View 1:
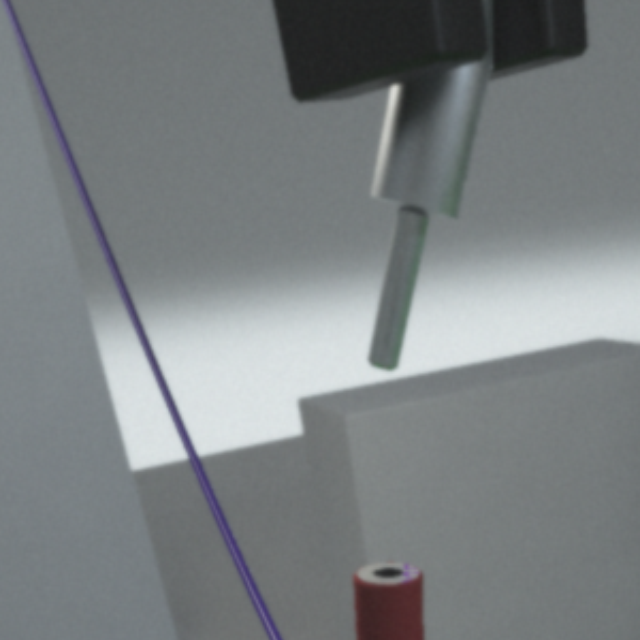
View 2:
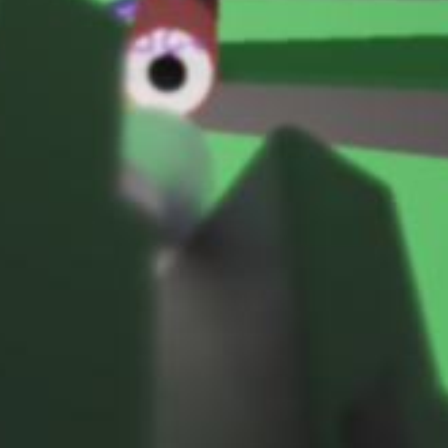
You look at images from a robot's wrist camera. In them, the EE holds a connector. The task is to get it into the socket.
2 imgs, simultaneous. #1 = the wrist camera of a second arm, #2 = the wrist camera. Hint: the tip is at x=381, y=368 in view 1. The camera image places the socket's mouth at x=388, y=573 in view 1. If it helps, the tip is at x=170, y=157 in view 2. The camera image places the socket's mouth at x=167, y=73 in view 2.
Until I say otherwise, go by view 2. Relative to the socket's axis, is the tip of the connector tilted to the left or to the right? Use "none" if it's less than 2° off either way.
right
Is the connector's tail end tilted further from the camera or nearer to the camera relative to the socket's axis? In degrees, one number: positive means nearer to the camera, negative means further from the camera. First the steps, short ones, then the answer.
Tip at x=170, y=157
30 mm back along its center line: x=125, y=192
If it were straight, that would be at x=152, y=299
The difference has a component of 96.6 px nearer to the camera
At about 14.19 px/mm, that's 96.6 / 14.19 = 6.8 mm
Its tail end leans asin(6.8 / 30) = 13° that way, so its tip points further from the camera
So: 13
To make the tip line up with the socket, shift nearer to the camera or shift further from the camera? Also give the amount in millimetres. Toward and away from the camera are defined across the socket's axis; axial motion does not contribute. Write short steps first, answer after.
View 2: tip at x=170, y=157, socket at x=167, y=73
View 1: tip at x=381, y=368, socket at x=388, y=573
Let g be the gap along the axis, d the offset away from view 2's camera, and s the offset to the right in view 2
s ≈ 1.4 mm
In view 2 it looks 6.9 mm out along the axis: 0.27 g + 0.96 d - 0.02 s = 6.9
In view 1 it looks 25.2 mm out along the axis: 0.94 g + 0.08 d - 0.32 s = 25.2
Solving: g = 27.3 mm, d = -0.5 mm
So: further, 0.5 mm
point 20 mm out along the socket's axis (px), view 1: x=383, y=426
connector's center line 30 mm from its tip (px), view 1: x=438, y=89
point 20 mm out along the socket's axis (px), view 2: x=157, y=132
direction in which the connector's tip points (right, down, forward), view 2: [0.13, -0.05, 0.99]
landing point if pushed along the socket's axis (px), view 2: x=181, y=72
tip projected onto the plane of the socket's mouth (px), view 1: x=387, y=576
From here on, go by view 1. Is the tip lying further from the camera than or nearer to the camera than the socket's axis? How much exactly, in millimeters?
nearer, 1.5 mm
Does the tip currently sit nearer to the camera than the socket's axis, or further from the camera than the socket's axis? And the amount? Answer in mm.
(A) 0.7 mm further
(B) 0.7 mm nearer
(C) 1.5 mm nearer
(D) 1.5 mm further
C
